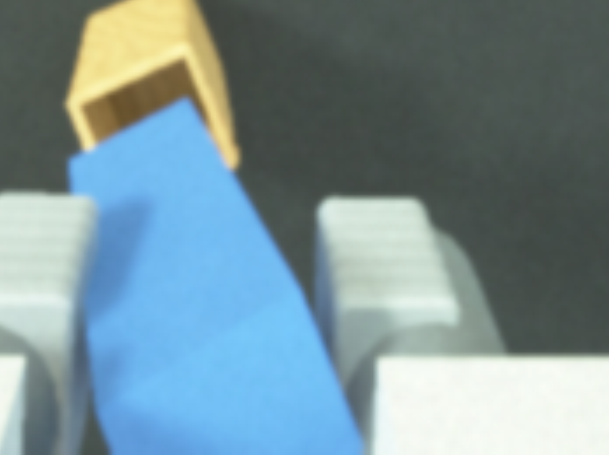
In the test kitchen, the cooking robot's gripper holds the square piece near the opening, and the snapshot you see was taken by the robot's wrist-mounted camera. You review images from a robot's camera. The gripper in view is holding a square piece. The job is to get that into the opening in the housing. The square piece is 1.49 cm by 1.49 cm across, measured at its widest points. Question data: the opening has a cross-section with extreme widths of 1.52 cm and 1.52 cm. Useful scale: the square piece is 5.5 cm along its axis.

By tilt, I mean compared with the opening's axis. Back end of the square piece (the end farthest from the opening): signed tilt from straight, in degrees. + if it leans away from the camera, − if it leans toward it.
-6°
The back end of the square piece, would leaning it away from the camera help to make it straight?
Yes
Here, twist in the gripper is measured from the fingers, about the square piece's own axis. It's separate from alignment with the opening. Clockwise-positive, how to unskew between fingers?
+26°
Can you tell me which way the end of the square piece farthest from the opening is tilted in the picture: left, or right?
Right
